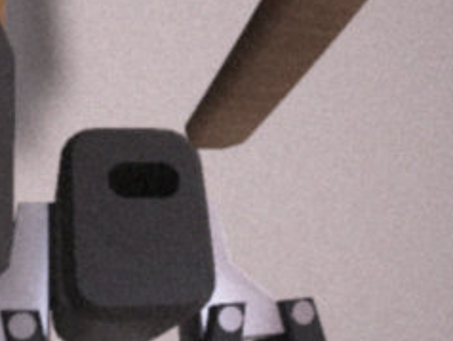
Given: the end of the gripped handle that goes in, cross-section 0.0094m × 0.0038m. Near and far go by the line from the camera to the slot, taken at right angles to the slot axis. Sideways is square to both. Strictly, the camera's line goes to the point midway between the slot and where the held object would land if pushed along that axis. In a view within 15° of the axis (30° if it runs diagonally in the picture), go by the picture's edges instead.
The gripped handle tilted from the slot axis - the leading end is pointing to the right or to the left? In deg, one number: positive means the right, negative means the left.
-3
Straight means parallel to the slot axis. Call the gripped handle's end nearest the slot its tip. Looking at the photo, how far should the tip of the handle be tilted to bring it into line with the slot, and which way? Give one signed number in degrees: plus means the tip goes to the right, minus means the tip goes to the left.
3°
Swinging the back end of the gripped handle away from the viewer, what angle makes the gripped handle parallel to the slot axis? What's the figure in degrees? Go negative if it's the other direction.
5
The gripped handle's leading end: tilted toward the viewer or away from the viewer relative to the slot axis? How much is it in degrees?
Away, 5°
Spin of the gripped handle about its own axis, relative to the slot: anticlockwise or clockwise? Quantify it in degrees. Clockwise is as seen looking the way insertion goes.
Clockwise, 1°
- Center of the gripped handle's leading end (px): (208,142)
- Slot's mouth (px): (144,179)
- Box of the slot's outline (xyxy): [107, 161, 180, 198]
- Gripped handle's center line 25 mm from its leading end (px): (276,51)
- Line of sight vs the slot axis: 27°
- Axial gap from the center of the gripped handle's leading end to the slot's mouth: 13.7 mm
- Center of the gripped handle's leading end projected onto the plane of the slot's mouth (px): (184,181)
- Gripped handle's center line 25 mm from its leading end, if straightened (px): (272,33)
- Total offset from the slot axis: 6.8 mm
